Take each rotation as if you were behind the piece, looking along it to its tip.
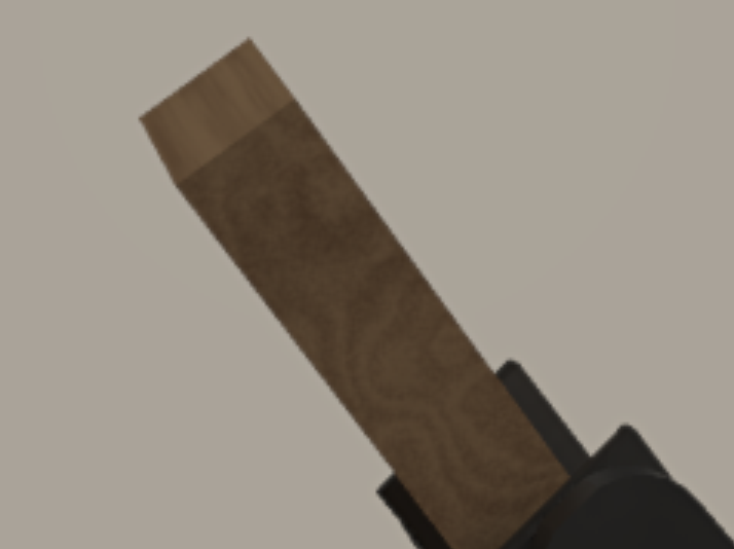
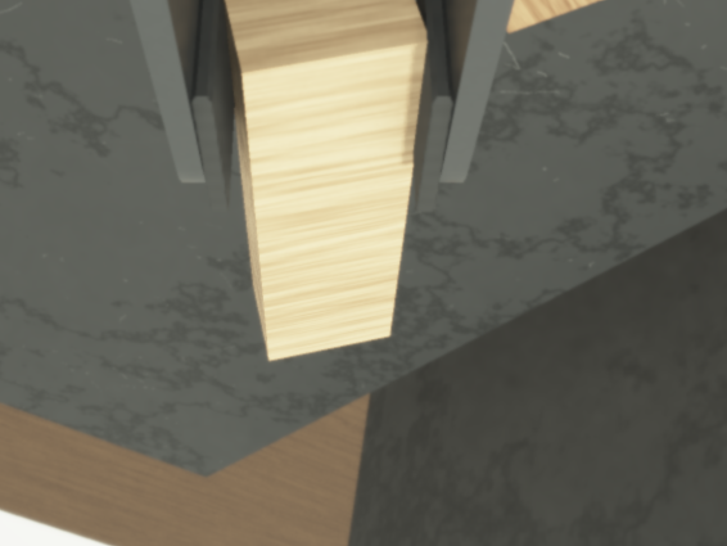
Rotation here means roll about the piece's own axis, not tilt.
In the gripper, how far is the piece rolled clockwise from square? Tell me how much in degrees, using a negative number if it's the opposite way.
-13
